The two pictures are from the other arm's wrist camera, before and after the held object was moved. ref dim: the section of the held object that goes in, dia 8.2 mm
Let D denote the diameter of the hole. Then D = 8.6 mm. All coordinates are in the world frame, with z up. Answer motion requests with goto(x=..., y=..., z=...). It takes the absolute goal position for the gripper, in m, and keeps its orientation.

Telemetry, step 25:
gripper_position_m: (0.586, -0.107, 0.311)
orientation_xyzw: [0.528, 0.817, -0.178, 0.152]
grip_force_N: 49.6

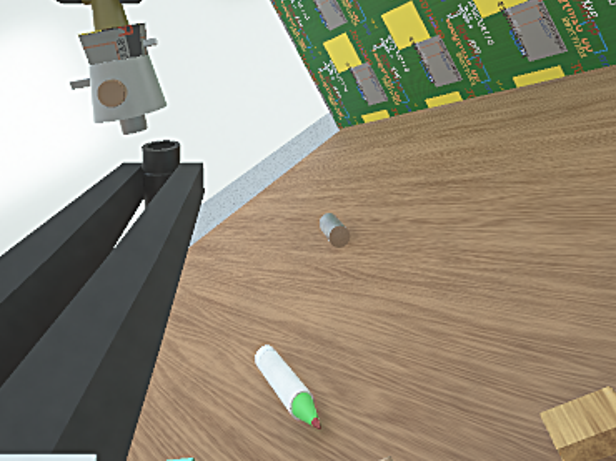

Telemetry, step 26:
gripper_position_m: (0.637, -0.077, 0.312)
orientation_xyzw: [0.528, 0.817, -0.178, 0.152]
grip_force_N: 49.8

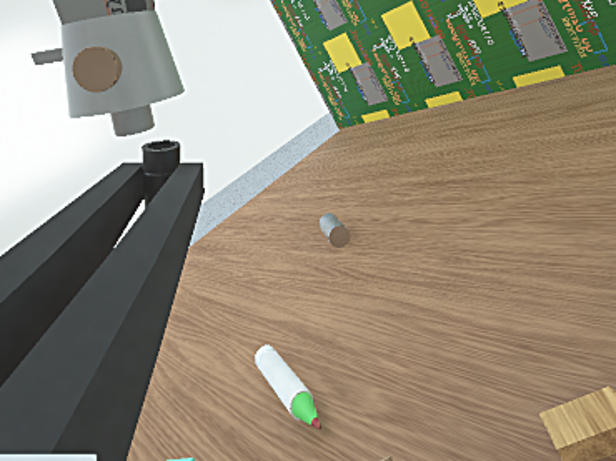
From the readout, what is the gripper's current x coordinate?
0.637
